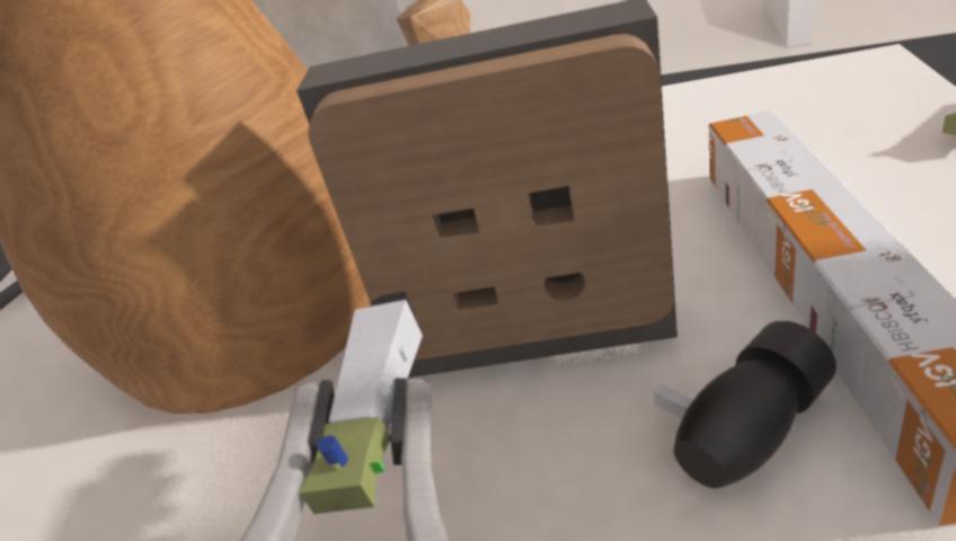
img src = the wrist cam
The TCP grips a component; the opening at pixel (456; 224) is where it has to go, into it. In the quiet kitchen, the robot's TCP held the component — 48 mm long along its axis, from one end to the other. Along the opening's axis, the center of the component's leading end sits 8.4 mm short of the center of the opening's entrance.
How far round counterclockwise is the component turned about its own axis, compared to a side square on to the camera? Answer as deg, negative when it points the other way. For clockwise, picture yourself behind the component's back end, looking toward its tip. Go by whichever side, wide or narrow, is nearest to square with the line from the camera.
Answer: 34

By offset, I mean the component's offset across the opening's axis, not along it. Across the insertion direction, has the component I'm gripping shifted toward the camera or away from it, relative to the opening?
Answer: It has shifted away from the camera.

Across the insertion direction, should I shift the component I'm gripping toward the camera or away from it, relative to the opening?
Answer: I should shift it toward the camera.

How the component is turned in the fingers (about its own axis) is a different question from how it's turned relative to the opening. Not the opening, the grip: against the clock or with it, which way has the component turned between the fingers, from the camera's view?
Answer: against

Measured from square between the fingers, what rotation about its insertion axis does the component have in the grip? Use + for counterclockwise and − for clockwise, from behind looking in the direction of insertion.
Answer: 17°

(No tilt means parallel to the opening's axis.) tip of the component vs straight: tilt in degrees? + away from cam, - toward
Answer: -2°

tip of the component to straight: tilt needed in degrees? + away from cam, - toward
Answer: +2°

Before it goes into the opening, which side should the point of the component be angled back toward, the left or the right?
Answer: It should be angled back toward the left.
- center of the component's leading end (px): [395, 299]
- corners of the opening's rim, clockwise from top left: [431, 215], [473, 207], [479, 232], [438, 239]
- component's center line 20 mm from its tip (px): [375, 368]
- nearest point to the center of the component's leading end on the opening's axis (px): [454, 247]
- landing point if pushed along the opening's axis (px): [399, 274]
